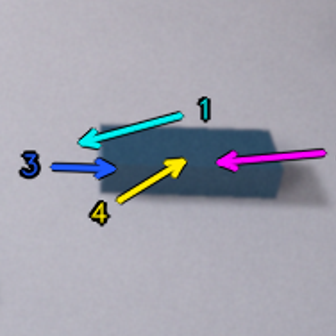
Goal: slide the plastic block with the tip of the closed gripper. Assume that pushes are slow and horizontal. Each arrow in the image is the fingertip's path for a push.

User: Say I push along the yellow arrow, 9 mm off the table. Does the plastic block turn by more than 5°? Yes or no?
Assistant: Yes
